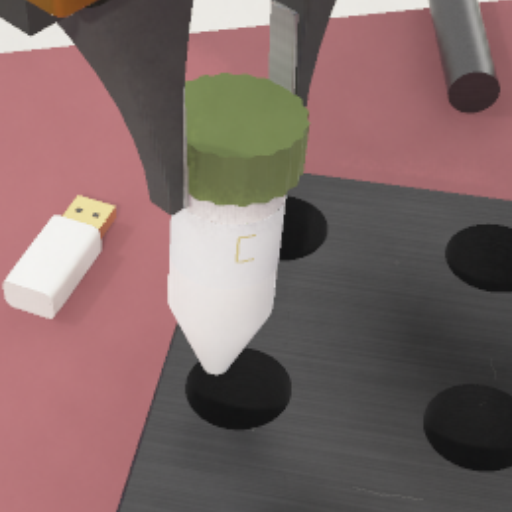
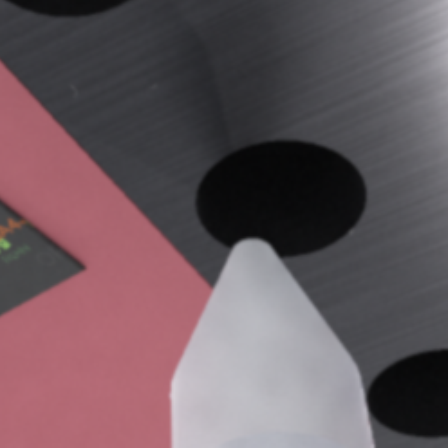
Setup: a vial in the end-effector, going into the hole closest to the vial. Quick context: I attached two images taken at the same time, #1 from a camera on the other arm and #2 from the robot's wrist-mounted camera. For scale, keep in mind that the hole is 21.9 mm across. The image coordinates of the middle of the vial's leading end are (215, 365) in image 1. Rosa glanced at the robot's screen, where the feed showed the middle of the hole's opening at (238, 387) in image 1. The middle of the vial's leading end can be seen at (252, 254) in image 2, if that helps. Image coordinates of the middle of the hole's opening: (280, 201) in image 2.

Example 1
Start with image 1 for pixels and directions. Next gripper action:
Swing the vial's rear end 4 degrees left and 4 degrees towards the camera, pivoting on its leading end. Move the vial 4.7 mm right and 1.0 mm towards the camera. Then slide it straight in.
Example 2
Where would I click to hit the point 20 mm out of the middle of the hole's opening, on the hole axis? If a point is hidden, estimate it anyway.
(238, 321)
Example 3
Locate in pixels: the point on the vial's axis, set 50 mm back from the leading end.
(231, 166)
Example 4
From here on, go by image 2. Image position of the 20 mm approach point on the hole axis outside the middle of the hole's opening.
(300, 350)
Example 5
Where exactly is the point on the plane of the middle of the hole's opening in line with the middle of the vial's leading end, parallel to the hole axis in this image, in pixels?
(248, 215)
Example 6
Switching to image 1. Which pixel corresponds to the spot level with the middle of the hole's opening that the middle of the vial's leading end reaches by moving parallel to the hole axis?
(215, 383)
